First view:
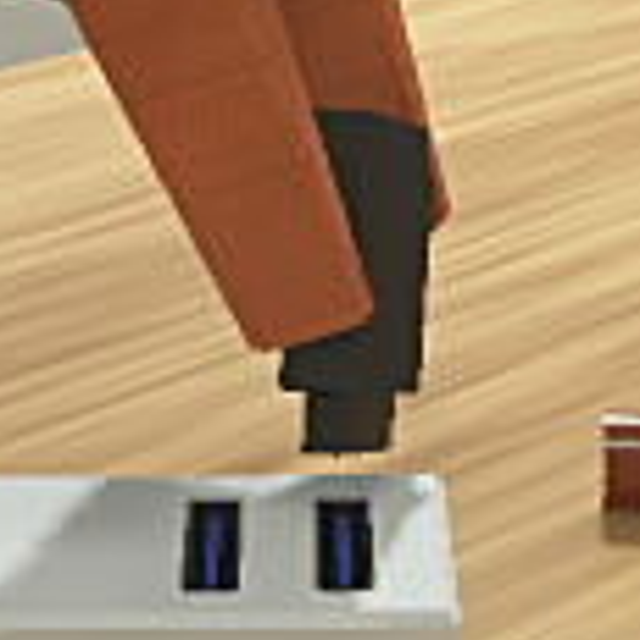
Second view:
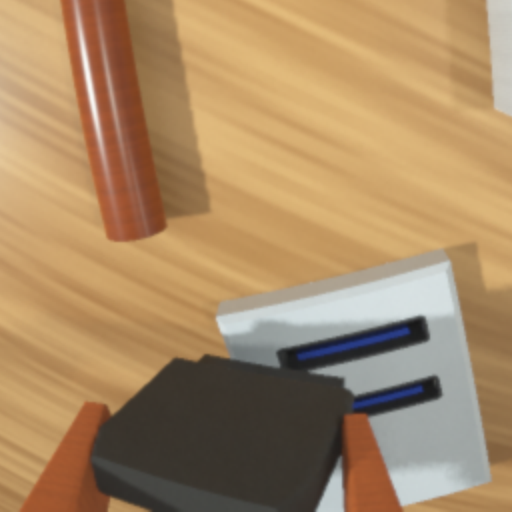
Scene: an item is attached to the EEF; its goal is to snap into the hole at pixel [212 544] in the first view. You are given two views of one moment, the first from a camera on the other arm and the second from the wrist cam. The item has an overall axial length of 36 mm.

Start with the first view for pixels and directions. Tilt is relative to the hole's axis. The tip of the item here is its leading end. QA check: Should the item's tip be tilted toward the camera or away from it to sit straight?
The tip should be tilted 17° away from the camera.
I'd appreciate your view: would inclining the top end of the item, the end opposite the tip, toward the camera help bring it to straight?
Yes
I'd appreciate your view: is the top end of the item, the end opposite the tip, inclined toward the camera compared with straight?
No
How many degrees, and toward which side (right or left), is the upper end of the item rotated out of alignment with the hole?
4° to the right
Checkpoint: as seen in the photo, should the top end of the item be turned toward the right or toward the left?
left
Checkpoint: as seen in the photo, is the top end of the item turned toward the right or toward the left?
right
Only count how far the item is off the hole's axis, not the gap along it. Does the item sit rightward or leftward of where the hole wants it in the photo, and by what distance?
Rightward, 14.9 mm
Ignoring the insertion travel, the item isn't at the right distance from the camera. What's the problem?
It's too far from the camera.
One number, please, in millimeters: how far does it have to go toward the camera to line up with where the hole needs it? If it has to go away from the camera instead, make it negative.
+14.7 mm
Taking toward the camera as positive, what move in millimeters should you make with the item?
14.7 mm
